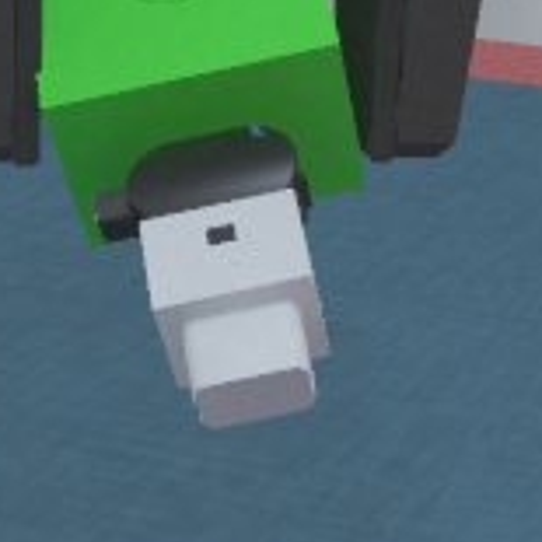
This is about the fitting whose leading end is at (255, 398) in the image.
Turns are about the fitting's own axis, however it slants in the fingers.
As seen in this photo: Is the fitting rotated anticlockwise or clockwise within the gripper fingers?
anticlockwise

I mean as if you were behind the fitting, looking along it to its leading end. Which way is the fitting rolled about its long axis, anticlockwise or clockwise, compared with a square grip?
clockwise
